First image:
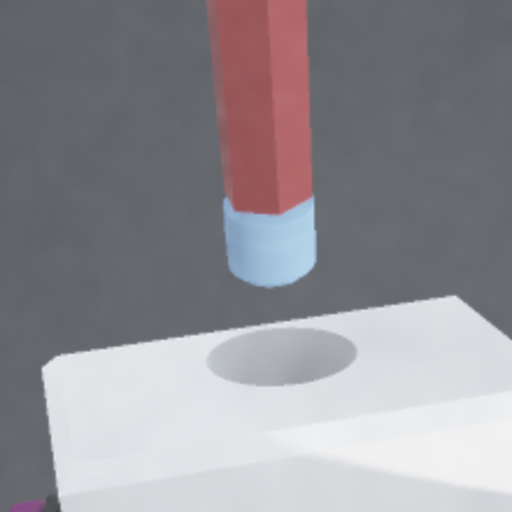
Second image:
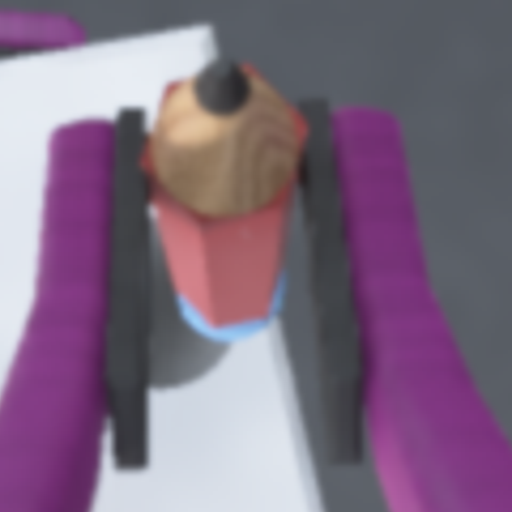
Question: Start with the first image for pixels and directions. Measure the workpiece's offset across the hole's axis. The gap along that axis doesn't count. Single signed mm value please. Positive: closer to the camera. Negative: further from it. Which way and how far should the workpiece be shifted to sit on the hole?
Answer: 5.2
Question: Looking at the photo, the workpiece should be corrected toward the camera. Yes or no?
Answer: Yes
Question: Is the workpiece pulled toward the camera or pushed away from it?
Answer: pushed
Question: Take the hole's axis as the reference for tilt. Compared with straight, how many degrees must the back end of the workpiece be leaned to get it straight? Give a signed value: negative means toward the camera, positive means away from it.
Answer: +14.7°
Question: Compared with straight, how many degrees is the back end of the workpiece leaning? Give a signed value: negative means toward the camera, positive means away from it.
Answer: -14.7°
